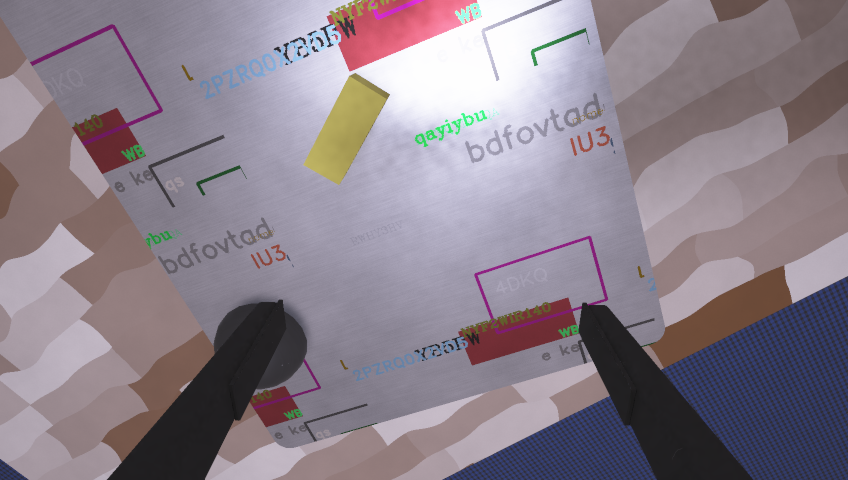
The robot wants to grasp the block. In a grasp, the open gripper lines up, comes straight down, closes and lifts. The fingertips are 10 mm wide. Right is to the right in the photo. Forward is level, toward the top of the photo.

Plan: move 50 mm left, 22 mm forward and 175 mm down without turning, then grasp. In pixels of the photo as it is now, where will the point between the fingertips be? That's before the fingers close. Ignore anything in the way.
[349, 128]

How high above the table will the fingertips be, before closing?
9 mm

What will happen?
It's held firmly, and lifts cleanly.
